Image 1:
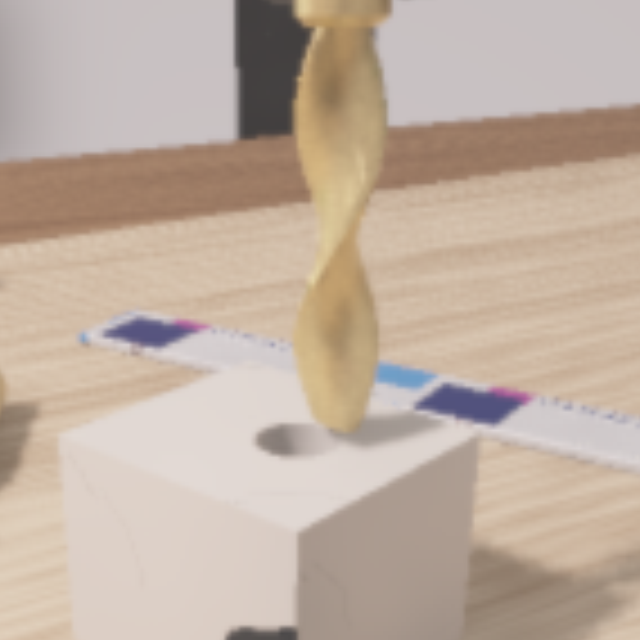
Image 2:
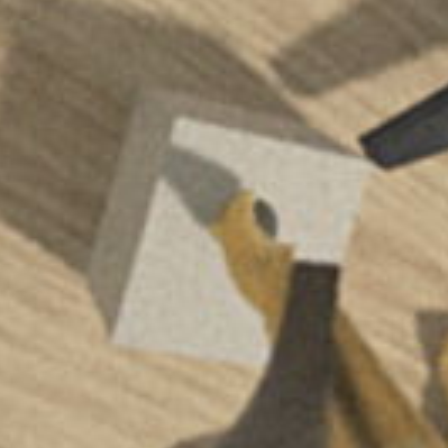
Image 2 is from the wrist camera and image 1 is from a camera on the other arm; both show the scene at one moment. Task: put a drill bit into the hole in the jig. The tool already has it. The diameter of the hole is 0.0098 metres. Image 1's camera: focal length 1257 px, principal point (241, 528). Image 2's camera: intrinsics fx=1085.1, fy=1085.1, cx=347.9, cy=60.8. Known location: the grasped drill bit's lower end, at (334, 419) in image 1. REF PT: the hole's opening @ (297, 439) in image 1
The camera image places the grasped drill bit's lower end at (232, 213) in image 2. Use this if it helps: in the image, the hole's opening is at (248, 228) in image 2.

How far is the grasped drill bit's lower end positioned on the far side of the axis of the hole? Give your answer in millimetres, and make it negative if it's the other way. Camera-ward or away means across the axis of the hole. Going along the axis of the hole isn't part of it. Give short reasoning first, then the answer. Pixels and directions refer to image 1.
Image 1: leading end at (334, 419), hole at (297, 439)
Image 2: leading end at (232, 213), hole at (248, 228)
Let g be the gap along the axis, d the offset away from image 1's camera, and s the offset to the right in image 1
s ≈ 4.2 mm
In image 1 it looks 2.4 mm out along the axis: 0.92 g + 0.4 d - 0.01 s = 2.4
In image 2 it looks -0.3 mm across the axis (right is positive): -0.95 d + 0.32 s = -0.3
Solving: g = 1.9 mm, d = 1.7 mm
So: 1.7
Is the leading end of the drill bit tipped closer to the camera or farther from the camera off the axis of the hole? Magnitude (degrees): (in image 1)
closer, 4 degrees
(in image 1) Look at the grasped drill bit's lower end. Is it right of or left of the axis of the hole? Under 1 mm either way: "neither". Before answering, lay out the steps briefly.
Leading end at (334, 419), hole at (297, 439)
Gap along the axis ≈ 1.9 mm
Pushed straight in, it lands at (333, 434)
Its miss has a component of 36.7 px right
Scale that way ≈ 8.85 px/mm
Offset = 36.7 / 8.85 = 4.1 mm
So: right
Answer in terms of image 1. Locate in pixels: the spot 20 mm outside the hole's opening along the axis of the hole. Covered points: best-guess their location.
(300, 265)
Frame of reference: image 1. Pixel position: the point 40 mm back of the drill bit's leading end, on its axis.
(342, 39)
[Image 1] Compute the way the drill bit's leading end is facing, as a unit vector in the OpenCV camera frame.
[0.01, 0.91, 0.40]
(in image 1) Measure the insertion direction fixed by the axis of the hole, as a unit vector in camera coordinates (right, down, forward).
[0.00, 0.89, 0.46]
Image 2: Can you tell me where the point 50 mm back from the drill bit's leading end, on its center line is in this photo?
(328, 363)
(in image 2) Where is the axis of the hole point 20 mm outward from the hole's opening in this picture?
(289, 271)
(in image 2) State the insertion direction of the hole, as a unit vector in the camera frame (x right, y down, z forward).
[-0.36, -0.16, 0.92]
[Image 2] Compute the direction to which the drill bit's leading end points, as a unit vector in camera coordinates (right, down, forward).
[-0.31, -0.19, 0.93]
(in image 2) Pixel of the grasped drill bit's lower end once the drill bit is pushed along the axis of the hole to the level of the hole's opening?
(228, 209)
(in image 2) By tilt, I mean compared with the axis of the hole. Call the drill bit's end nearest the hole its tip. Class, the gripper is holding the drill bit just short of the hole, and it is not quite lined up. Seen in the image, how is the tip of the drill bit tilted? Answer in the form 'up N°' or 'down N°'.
up 2°
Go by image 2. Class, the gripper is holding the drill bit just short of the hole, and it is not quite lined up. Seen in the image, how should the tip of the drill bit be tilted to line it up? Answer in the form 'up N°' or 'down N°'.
down 2°
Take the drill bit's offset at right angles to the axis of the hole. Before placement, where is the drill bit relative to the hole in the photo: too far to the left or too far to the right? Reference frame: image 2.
It's too far to the left.
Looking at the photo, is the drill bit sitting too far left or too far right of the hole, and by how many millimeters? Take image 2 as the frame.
Too far left, 3.1 mm
